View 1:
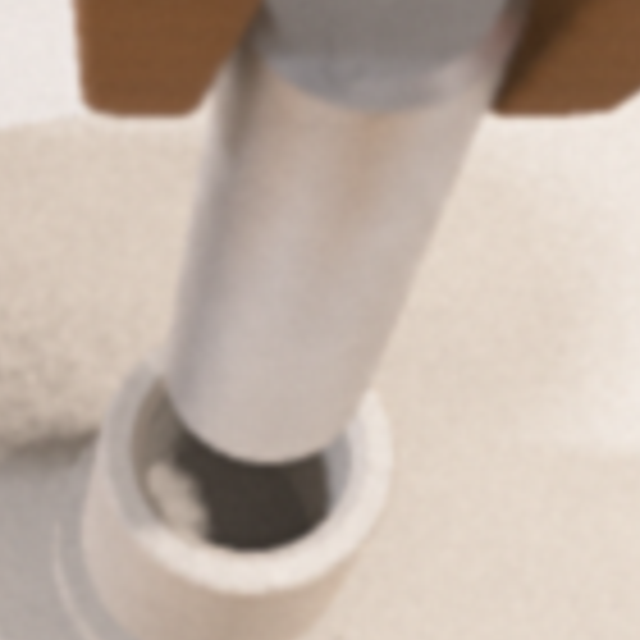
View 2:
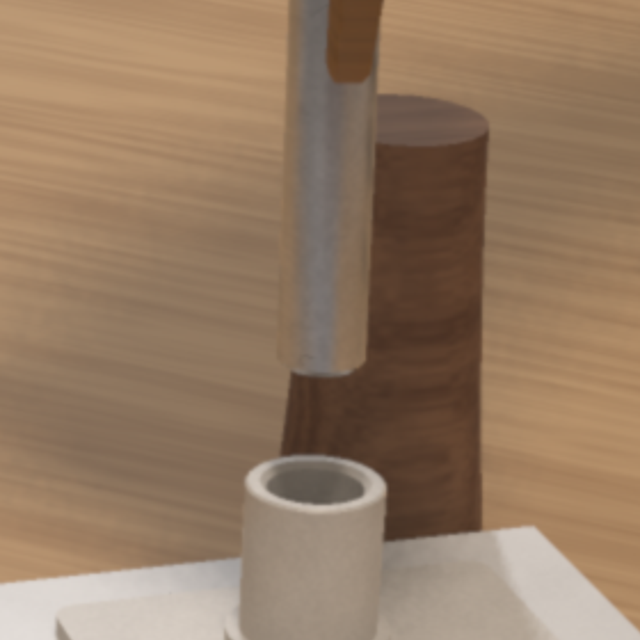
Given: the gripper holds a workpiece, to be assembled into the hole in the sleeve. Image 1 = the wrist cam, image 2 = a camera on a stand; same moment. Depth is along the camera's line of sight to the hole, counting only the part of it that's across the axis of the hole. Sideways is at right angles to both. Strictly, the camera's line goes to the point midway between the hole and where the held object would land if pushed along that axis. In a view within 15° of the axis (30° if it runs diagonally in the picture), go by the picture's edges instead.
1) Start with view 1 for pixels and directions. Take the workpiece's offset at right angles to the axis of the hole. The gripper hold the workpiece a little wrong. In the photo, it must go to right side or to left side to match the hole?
Right side
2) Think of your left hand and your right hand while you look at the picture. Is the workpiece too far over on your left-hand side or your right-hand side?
It's too far over on the left-hand side.
